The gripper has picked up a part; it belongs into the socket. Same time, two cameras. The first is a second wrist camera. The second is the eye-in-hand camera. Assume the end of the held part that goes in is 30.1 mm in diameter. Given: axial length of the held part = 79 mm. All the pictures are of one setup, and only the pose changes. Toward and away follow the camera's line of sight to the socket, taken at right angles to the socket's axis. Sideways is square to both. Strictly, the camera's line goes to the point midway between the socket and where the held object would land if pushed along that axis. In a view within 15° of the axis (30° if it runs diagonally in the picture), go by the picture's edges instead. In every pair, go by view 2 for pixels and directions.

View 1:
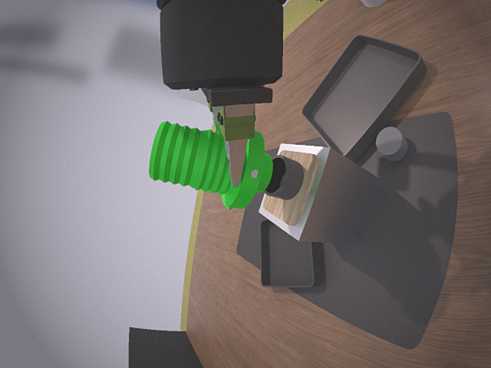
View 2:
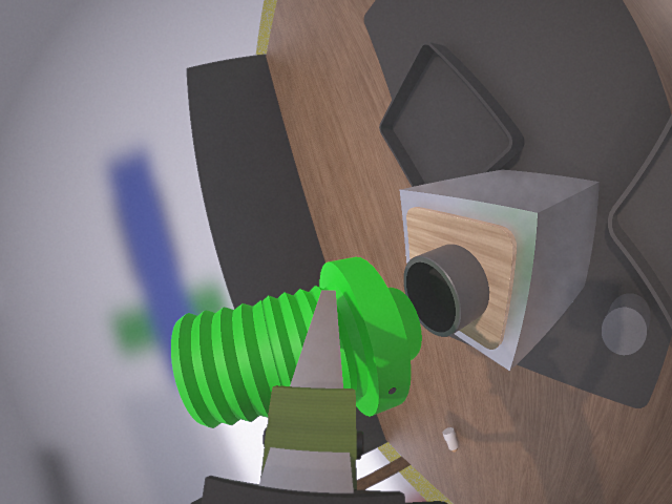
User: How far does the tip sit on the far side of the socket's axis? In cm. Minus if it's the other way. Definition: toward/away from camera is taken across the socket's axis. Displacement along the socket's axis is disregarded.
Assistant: 0.52
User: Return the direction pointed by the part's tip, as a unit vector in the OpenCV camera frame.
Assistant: [0.93, -0.17, 0.32]

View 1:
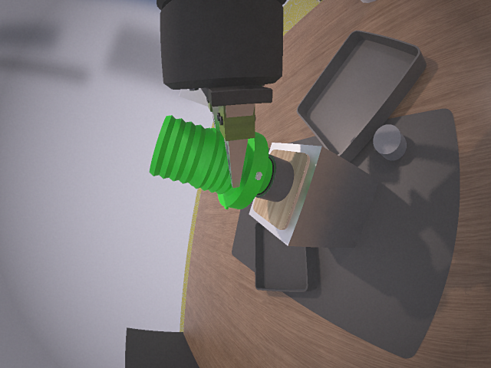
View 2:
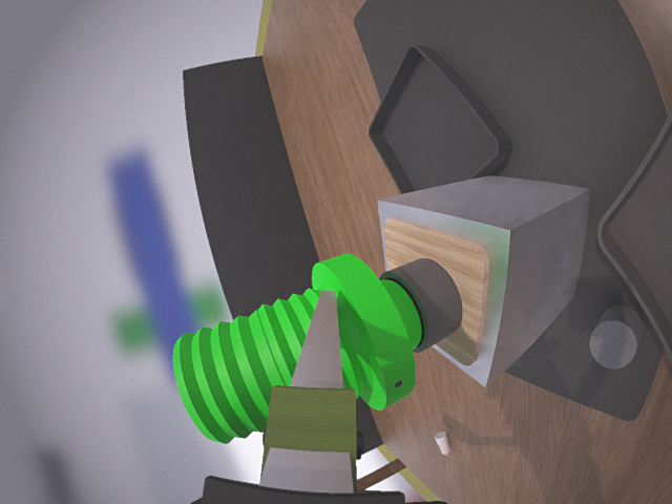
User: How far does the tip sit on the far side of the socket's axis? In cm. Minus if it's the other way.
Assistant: 0.00
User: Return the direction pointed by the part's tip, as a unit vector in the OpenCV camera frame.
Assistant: [0.89, -0.29, 0.35]

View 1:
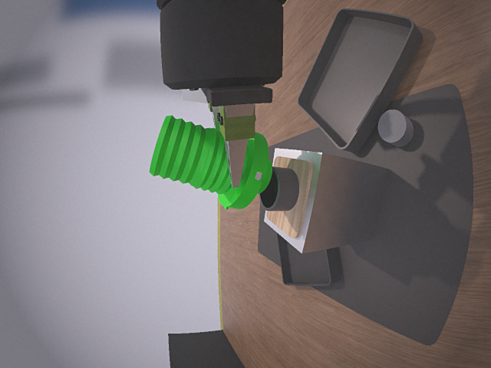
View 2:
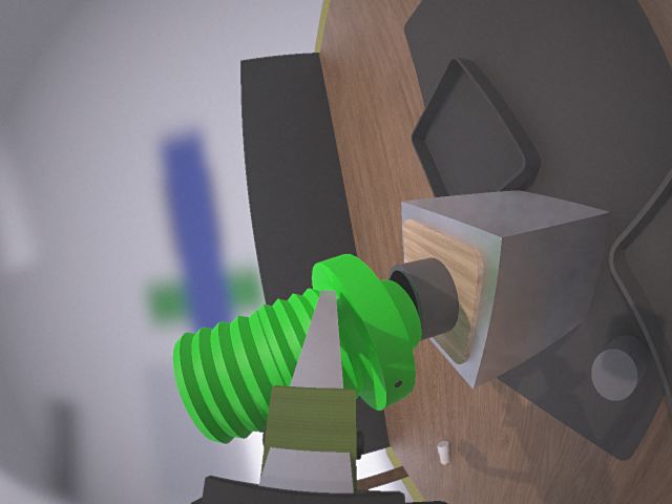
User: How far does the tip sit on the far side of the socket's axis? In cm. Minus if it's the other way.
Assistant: -0.91
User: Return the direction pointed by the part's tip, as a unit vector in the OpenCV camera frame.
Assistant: [0.89, -0.29, 0.35]
